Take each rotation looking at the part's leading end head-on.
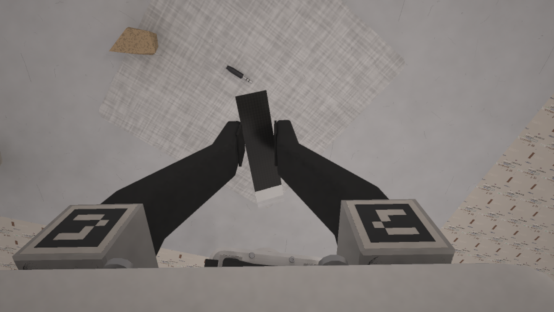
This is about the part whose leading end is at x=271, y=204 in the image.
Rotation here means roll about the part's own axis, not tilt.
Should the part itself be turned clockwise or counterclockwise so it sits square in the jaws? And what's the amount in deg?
counterclockwise, 16 deg
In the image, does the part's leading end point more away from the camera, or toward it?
away
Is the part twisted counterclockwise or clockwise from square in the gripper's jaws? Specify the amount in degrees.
clockwise, 16 deg
